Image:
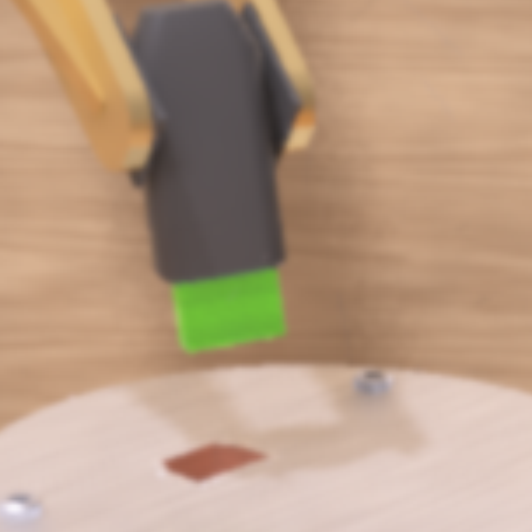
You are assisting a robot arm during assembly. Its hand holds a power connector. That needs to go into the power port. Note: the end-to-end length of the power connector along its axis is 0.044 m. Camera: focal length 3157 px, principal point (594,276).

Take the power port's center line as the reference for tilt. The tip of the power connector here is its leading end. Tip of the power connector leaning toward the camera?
Yes
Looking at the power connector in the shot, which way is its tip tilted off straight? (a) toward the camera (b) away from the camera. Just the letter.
a
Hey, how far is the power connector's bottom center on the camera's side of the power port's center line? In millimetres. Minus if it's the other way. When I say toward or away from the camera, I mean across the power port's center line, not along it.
1.3
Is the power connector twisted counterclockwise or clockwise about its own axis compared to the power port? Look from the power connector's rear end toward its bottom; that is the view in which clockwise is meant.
clockwise
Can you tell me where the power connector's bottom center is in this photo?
(230,337)
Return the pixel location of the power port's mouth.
(210,461)
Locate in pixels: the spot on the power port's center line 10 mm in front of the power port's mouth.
(211,389)
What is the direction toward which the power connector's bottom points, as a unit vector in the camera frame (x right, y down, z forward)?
[0.11, 0.97, 0.23]
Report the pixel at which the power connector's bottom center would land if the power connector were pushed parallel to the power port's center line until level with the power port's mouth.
(228,464)
